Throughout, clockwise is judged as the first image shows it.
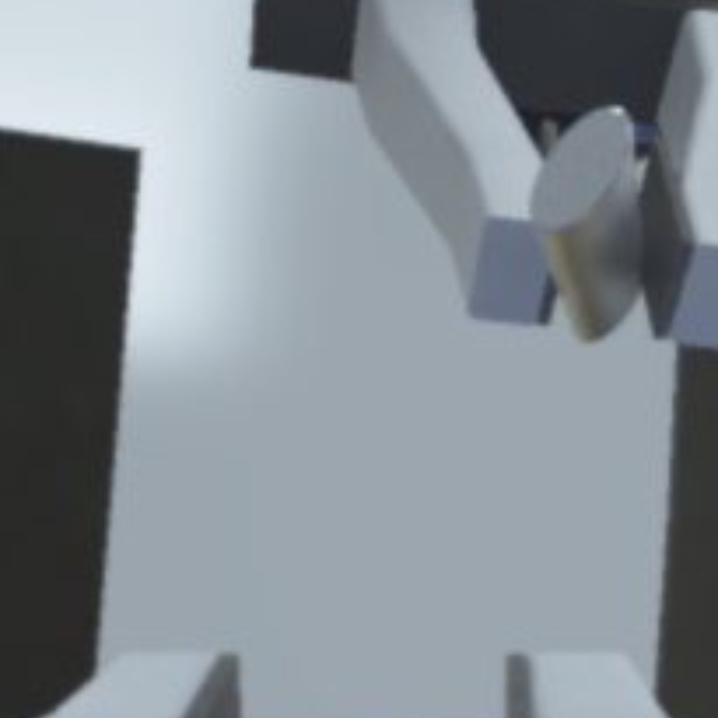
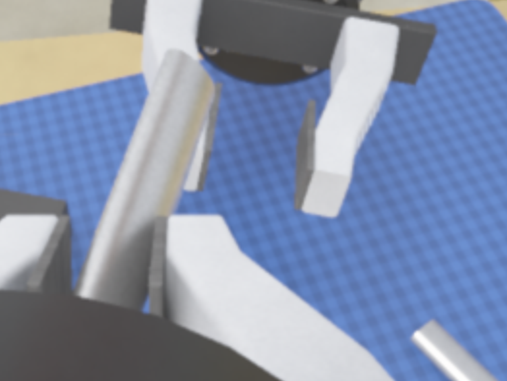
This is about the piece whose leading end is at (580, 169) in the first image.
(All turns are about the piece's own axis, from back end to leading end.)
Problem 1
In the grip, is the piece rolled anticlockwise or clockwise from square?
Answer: Clockwise

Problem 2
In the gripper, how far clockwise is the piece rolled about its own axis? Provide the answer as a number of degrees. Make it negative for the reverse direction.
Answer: 31
